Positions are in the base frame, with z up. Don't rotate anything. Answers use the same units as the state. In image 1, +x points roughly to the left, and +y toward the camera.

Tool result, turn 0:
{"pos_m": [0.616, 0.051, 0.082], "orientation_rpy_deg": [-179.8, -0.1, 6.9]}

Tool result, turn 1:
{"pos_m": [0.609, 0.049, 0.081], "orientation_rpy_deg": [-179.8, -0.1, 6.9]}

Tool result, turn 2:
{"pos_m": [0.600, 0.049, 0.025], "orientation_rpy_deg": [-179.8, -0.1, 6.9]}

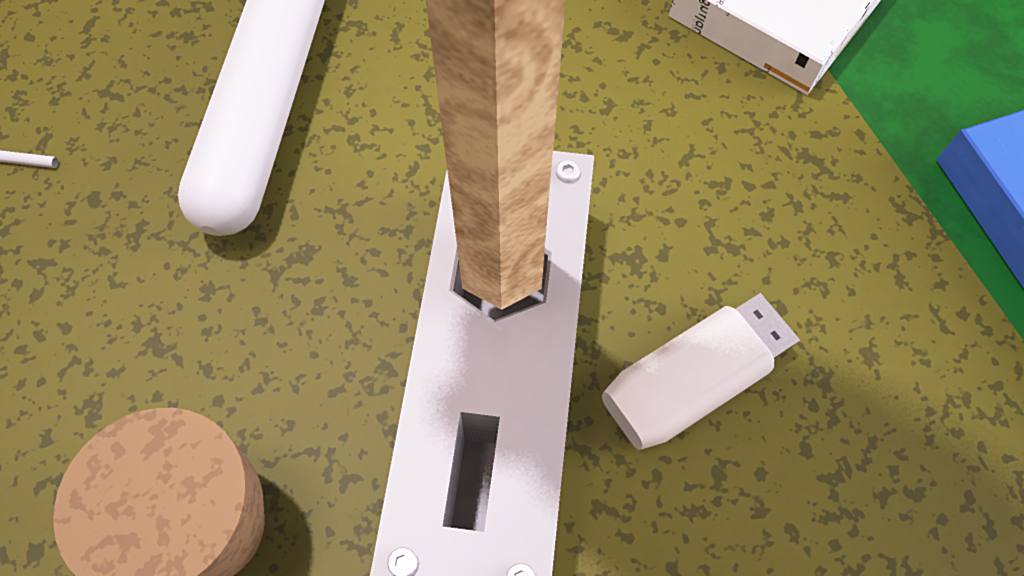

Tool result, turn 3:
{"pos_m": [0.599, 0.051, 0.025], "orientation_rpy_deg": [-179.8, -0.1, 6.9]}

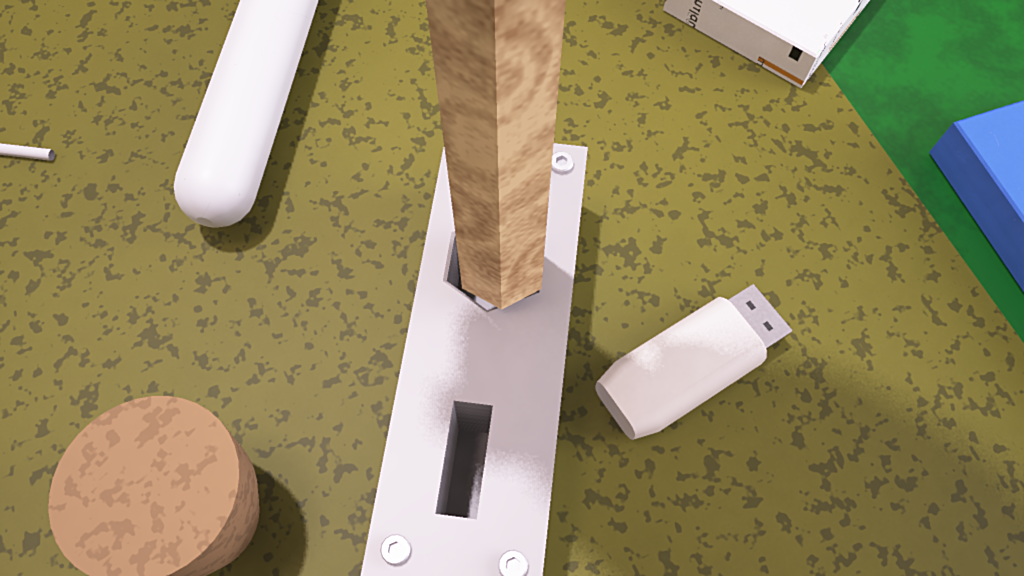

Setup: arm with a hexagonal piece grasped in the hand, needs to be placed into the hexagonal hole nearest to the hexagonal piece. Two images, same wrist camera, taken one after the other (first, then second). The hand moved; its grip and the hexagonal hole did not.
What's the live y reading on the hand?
0.051
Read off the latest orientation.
[-179.8, -0.1, 6.9]
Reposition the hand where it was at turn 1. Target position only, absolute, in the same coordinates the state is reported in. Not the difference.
[0.609, 0.049, 0.081]
